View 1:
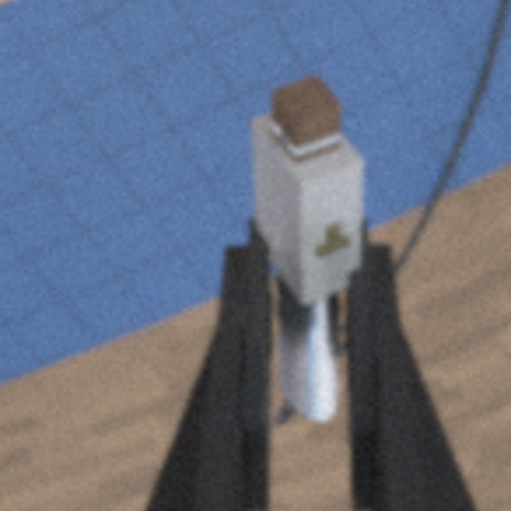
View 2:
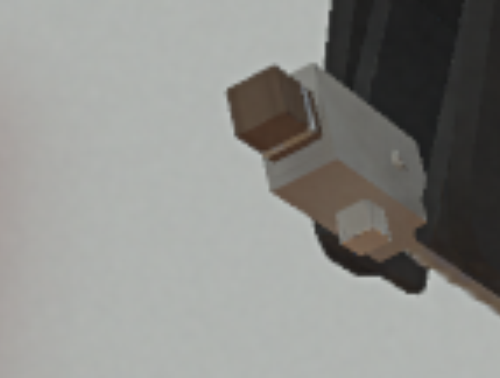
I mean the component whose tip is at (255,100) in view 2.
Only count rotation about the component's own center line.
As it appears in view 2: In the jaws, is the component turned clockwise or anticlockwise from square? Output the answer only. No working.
anticlockwise

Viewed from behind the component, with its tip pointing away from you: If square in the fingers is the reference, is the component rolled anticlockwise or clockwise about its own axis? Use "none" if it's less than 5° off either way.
clockwise

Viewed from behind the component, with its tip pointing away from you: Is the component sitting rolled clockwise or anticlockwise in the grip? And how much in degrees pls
clockwise, 28°
